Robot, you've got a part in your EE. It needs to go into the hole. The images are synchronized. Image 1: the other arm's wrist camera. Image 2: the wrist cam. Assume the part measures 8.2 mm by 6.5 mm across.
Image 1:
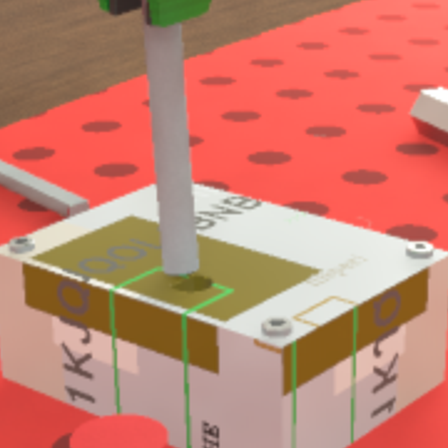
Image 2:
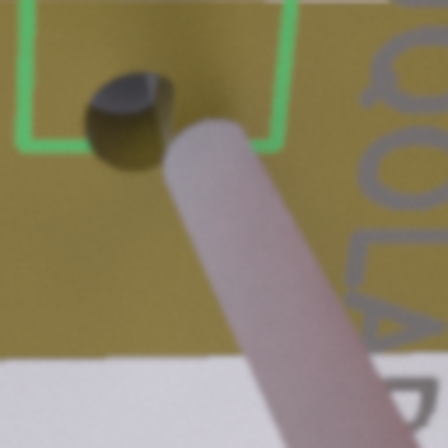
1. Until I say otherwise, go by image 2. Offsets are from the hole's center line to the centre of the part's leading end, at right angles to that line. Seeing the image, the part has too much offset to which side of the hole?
The right

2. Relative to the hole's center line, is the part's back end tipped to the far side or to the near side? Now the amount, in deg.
far side, 4°

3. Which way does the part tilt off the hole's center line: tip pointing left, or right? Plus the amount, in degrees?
left, 5°

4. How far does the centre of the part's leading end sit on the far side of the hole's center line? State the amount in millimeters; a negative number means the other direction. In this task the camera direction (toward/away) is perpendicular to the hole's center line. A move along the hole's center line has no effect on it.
5.1

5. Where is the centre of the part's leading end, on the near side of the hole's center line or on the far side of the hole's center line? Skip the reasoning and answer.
far side
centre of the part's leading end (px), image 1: (181, 270)
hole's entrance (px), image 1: (192, 283)
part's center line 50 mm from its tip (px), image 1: (163, 52)
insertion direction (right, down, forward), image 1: [-0.03, 0.84, 0.54]
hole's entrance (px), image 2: (138, 123)
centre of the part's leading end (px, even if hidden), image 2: (209, 160)
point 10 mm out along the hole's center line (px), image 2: (152, 179)
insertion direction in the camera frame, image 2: [-0.11, -0.38, 0.92]
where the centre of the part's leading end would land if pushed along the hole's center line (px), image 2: (208, 158)
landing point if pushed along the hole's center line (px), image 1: (181, 272)

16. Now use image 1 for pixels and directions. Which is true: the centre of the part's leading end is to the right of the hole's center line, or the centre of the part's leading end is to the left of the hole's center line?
left

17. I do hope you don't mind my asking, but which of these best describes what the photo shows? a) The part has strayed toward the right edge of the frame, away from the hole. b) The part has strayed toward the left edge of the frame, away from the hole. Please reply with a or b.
b
